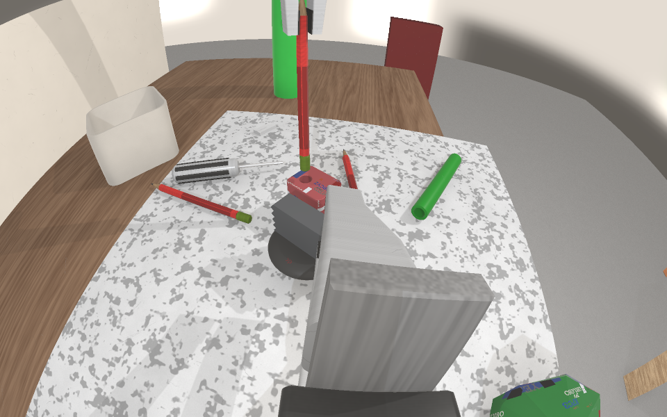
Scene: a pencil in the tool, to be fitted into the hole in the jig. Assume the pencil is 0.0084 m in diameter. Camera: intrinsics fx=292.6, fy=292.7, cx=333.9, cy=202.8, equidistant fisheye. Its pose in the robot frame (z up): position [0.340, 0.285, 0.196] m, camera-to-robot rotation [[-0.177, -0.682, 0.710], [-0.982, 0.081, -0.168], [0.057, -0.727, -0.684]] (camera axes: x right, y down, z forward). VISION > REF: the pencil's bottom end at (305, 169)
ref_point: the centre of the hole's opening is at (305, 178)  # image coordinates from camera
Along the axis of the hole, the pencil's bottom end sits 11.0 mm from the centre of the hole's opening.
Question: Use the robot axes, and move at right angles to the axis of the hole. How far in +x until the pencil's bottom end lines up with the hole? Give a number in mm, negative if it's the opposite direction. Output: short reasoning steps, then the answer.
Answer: Move right ≈ 0.1 mm, along [-0.10, -1.00, 0.00]
Move away from the camera ≈ 1.7 mm, along [1.00, -0.10, 0.00]
x: 0.1 × -0.1 + 1.7 × 1.0 = 1.7 mm
Answer: 1.7
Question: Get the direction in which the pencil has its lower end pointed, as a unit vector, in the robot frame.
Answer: [-0.15, -0.01, -0.99]
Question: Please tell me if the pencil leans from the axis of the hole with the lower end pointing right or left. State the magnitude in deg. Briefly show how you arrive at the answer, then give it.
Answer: Lower end at (305, 169)
50 mm back along its center line: (303, 111)
If it were straight, that would be at (305, 114)
The difference has a component of 1.9 px left
At about 1.36 px/mm, that's 1.9 / 1.36 = 1.4 mm
Its back end leans asin(1.4 / 50) = 2° that way, so its lower end points right
Answer: Right, 2 degrees
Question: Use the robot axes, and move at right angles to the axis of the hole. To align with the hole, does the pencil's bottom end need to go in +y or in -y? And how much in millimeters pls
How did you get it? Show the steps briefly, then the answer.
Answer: Move right ≈ 0.1 mm, along [-0.10, -1.00, 0.00]
Move away from the camera ≈ 1.7 mm, along [1.00, -0.10, 0.00]
y: 0.1 × -1.0 + 1.7 × -0.1 = -0.3 mm
Answer: -y, 0.3 mm
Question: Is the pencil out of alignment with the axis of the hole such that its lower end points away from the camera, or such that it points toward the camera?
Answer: Toward
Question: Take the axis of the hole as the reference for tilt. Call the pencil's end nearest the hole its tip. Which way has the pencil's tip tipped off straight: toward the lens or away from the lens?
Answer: Toward the lens, by 8°.
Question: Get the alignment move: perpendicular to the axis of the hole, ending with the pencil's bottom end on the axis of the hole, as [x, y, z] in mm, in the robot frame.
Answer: [1.7, -0.3, 0.0]
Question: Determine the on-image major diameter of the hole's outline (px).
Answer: 12 px
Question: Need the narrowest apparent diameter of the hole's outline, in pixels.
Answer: 8 px
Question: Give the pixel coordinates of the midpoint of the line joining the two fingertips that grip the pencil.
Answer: (301, 32)
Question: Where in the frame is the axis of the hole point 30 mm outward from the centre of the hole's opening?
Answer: (305, 149)
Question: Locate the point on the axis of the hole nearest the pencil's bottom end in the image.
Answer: (305, 168)
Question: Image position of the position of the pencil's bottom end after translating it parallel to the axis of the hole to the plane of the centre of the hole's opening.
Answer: (305, 180)
